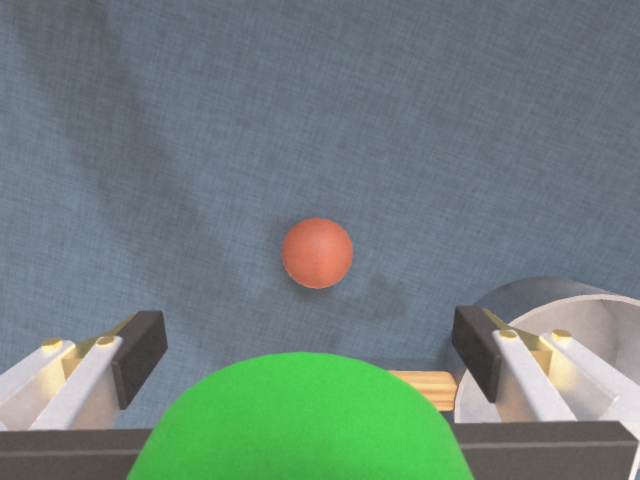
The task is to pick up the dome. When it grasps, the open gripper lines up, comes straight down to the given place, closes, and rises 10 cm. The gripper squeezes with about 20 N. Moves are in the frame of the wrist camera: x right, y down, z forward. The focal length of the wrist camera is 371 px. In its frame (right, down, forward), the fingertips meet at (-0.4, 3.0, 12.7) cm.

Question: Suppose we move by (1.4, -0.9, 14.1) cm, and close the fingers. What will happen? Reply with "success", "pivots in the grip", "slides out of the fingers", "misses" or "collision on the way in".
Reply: slides out of the fingers

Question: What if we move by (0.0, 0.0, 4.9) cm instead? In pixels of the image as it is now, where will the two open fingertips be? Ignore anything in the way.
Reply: (209, 304) and (415, 301)

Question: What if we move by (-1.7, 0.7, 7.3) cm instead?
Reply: (190, 309) and (371, 306)

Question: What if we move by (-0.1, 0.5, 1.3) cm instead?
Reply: (177, 335) and (437, 331)

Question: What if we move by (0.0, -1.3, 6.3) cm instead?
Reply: (217, 274) and (408, 271)

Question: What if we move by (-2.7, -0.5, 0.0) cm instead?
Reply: (87, 314) and (374, 310)

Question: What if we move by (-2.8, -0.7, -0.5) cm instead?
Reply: (74, 312) and (372, 307)

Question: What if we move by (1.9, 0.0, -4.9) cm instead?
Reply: (161, 387) and (629, 379)
